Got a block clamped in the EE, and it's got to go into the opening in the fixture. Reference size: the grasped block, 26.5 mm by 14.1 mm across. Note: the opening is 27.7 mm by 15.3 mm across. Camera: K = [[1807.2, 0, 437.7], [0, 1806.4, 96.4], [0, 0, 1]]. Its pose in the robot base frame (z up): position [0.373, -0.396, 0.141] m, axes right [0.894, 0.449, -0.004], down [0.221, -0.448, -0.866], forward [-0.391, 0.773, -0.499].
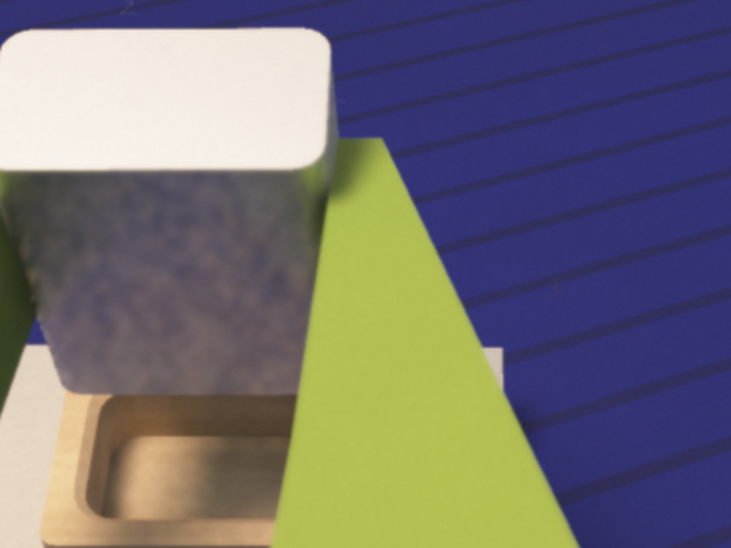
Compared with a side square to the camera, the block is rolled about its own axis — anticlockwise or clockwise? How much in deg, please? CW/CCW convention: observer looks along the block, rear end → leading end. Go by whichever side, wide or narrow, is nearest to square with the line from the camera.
clockwise, 15°
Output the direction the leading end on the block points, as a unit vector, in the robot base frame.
[-0.16, 0.33, -0.93]
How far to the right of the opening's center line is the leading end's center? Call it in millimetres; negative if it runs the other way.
-0.6
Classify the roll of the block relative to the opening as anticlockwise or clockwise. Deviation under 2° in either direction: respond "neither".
neither
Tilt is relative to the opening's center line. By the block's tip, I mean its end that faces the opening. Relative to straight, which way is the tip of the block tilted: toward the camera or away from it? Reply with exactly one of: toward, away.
away
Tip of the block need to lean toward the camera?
Yes
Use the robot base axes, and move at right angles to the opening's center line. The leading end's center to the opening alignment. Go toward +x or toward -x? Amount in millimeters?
+x, 1.5 mm
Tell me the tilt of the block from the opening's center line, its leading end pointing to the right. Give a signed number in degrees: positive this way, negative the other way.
2
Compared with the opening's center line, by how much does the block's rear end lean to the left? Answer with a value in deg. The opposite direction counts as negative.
2
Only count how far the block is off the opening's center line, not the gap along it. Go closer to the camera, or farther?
Closer.
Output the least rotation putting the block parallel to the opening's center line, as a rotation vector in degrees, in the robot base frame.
[-7, -3, 0]
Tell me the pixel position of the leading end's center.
(207, 328)
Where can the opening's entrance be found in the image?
(231, 446)
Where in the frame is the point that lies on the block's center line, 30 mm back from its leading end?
(166, 130)
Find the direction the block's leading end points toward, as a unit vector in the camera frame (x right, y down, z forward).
[0.01, 0.63, 0.78]
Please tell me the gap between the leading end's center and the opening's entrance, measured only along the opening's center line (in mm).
16.6 mm
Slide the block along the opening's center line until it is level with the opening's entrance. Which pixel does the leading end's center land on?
(223, 433)
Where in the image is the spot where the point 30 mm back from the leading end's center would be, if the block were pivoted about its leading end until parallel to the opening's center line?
(173, 95)
